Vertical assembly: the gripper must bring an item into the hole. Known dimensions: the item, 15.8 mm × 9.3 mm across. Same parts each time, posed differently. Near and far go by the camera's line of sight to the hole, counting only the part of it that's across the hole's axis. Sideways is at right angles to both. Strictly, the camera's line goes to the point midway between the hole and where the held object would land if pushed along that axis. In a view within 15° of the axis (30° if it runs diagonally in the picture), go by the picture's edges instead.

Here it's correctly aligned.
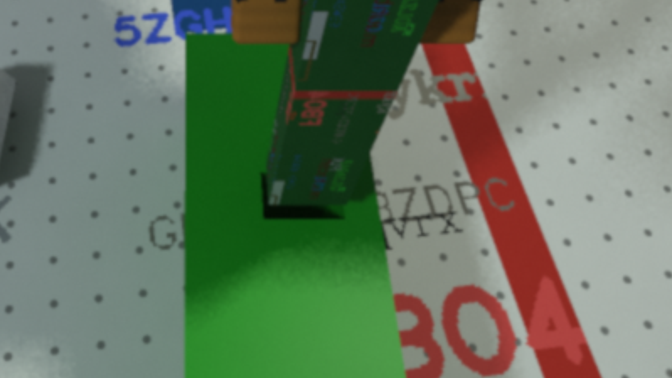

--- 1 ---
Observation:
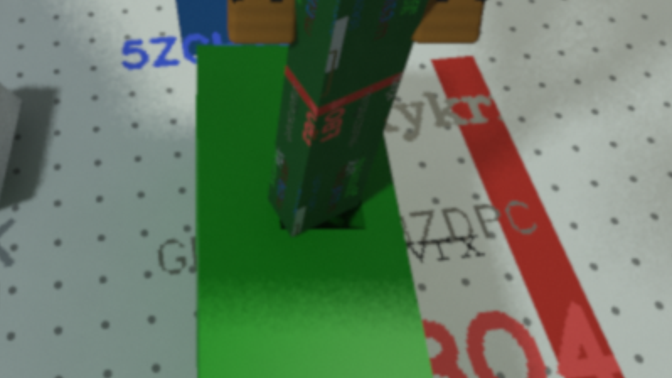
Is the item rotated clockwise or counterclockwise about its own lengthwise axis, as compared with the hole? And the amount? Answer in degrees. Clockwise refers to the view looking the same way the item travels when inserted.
counterclockwise, 26°
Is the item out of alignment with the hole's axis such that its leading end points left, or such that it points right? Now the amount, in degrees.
right, 1°
